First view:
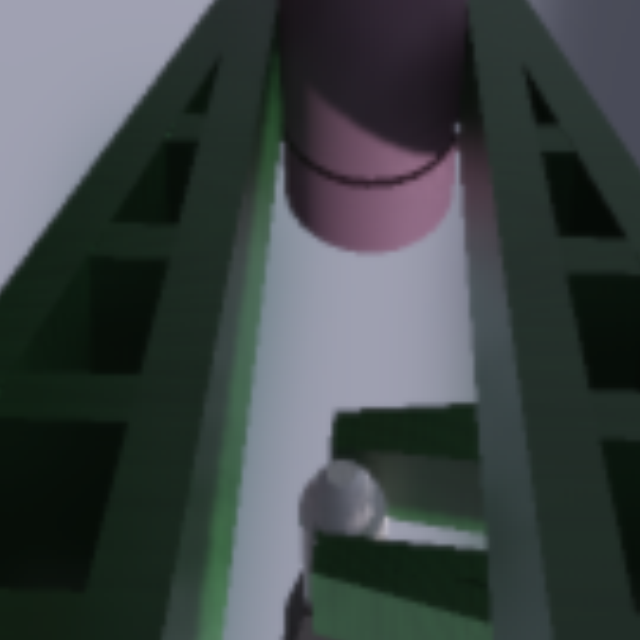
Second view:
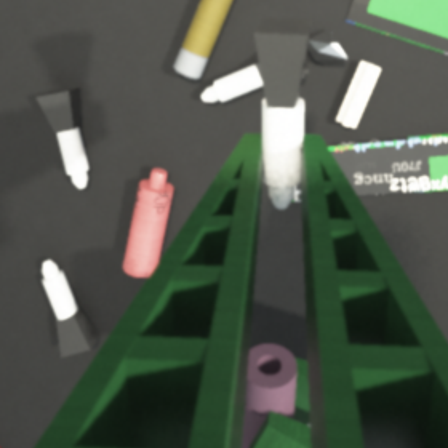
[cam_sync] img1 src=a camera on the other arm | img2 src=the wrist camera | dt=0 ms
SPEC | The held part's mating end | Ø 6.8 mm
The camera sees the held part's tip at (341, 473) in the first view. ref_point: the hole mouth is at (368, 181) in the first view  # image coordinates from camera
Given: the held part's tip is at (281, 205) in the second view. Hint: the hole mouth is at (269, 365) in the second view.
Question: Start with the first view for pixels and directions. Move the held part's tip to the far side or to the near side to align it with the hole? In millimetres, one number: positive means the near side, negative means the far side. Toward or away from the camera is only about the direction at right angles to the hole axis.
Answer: -0.7
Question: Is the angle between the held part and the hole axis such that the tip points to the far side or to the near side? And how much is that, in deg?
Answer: near side, 1.6°
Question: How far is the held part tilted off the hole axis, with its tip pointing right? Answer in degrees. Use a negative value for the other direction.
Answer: -0.9
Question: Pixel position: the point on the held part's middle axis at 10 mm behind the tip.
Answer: (342, 516)
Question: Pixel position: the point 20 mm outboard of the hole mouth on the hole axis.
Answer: (365, 310)
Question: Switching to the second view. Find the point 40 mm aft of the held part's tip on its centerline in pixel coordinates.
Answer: (284, 55)
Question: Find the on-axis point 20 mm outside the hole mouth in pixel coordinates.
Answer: (272, 306)
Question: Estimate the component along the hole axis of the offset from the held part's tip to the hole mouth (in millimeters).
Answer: 50.0 mm
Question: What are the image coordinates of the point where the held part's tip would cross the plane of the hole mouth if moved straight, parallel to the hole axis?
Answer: (273, 359)
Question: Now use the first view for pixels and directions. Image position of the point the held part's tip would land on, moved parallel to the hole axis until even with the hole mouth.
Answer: (343, 187)
